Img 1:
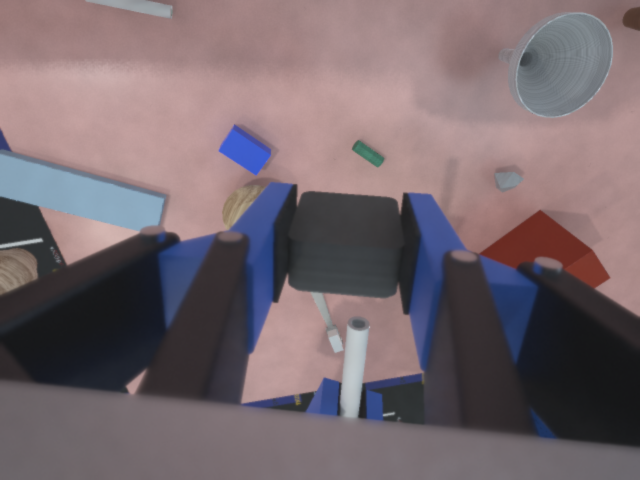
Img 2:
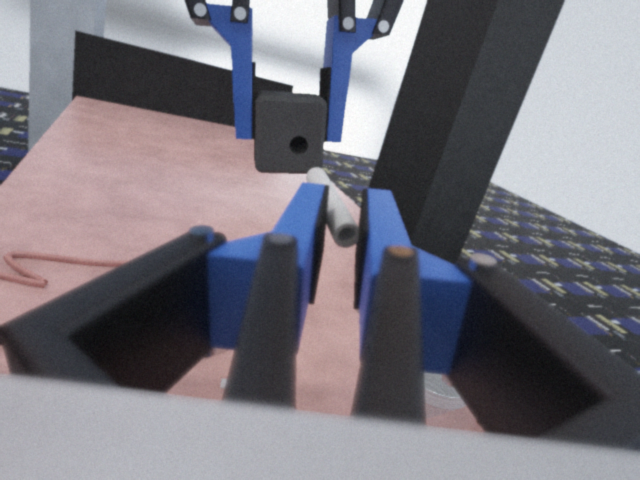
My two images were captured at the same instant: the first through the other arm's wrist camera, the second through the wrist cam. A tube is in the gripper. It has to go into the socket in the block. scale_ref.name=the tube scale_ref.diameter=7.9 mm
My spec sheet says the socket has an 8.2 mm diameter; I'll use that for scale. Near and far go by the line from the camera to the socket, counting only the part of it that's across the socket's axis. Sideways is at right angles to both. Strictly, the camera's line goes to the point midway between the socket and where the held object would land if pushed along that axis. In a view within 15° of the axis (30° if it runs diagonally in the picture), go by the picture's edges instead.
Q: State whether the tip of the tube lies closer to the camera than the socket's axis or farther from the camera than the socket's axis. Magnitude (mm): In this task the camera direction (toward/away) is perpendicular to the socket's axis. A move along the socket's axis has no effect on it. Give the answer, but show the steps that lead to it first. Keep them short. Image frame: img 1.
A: Img 1: tip at [358, 323], socket at [355, 261]
Img 2: tip at [316, 177], socket at [298, 145]
Let g be the gap along the axis, d the offset away from img 1's camera, and s the offset to the right in img 1
s ≈ 3.2 mm
In img 1 it looks 21.7 mm out along the axis: 0.85 g - 0.52 d + 0.01 s = 21.7
In img 2 it looks 13.7 mm out along the axis: 0.26 g + 0.85 d + 0.47 s = 13.7
Solving: g = 28.9 mm, d = 5.5 mm
=> 5.5 mm farther
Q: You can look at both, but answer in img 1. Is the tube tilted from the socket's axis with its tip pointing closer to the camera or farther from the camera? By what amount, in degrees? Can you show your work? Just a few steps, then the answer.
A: Tip at [358, 323]
30 mm back along its center line: [352, 383]
If it were straight, that would be at [351, 383]
The difference has a component of 0.4 px farther from the camera
At about 1.96 px/mm, that's 0.4 / 1.96 = 0.2 mm
Its rear end leans asin(0.2 / 30) = 0° that way
=> 0°
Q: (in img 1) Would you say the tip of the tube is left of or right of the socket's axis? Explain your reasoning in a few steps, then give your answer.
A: Tip at [358, 323], socket at [355, 261]
Gap along the axis ≈ 28.9 mm
Pushed straight in, it lands at [366, 253]
Its miss has a component of 10.0 px right
Scale that way ≈ 3.15 px/mm
Offset = 10.0 / 3.15 = 3.2 mm
=> right
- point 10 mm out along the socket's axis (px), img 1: [352, 287]
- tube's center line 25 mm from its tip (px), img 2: [328, 200]
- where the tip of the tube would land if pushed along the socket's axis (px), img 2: [305, 158]
